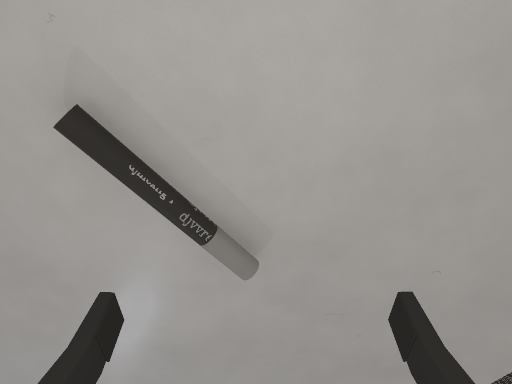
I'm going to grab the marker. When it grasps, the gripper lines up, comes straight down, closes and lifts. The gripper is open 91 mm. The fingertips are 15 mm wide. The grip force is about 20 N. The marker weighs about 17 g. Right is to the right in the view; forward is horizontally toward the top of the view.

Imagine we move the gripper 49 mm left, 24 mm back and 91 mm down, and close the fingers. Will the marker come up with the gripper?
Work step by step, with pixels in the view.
Open fingertips: [96, 201] and [250, 201]
Their height above the table: 3 mm
Way in: clear.
The fingers overlap it by 13 mm from their tips.
Width at the pads: 31 mm
Once gripped, the pads press on it head-on.
Weight: about 17 g
Center of mass: [172, 204], 1 mm horizontally from the middle of where it's gripped
The pads can hold that.
Answer: Yes

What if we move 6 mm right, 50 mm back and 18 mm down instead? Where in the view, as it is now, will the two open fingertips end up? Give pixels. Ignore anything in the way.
[170, 341] and [367, 341]

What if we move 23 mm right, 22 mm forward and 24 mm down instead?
[192, 211] and [449, 211]
